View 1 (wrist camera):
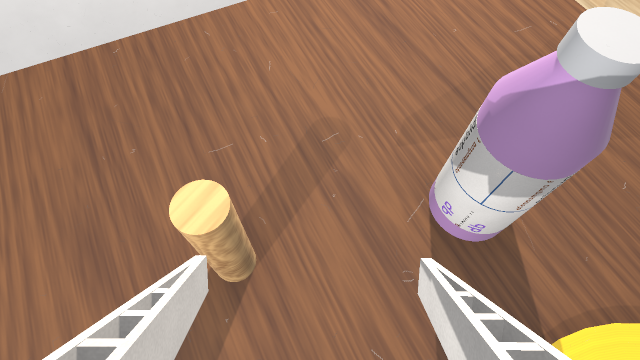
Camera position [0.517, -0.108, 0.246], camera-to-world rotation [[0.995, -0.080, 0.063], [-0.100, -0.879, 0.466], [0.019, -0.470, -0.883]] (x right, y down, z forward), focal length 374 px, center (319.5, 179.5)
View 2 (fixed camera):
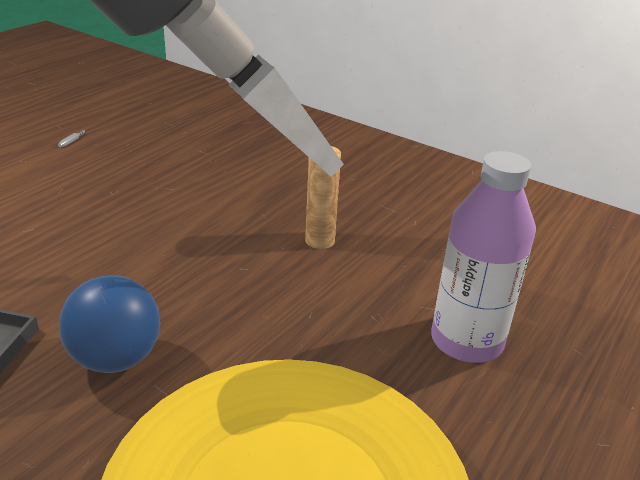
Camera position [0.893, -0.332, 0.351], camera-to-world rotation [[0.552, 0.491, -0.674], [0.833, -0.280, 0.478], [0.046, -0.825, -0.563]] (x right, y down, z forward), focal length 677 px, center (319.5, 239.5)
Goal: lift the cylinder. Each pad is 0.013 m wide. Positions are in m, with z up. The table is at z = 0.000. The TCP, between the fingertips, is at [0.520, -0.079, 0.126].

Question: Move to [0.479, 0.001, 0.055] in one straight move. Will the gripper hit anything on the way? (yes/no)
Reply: yes
